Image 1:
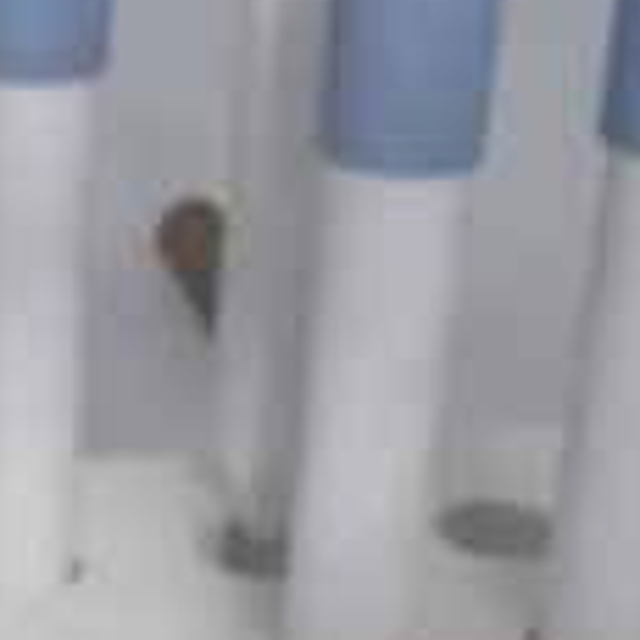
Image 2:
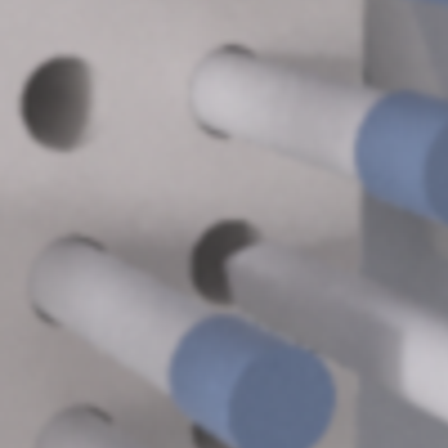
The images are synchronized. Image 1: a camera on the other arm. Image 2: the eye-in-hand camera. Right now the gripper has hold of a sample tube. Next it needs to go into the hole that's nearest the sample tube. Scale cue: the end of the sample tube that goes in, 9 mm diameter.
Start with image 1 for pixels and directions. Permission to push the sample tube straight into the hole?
Yes. It's lined up and straight, so slide it straight in.

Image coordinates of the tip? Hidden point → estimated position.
x=262, y=533

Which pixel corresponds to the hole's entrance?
x=260, y=547

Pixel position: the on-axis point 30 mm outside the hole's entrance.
x=295, y=152

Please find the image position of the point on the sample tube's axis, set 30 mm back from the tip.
x=296, y=136

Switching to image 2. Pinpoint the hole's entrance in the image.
x=230, y=262

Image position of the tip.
x=234, y=265

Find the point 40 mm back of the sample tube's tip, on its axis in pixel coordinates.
x=419, y=354

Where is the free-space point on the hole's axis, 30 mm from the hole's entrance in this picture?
x=362, y=326

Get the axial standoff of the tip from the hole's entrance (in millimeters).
1 mm

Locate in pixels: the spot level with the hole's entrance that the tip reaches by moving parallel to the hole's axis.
x=230, y=263

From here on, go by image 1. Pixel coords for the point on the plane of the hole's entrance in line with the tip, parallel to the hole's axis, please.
x=261, y=547
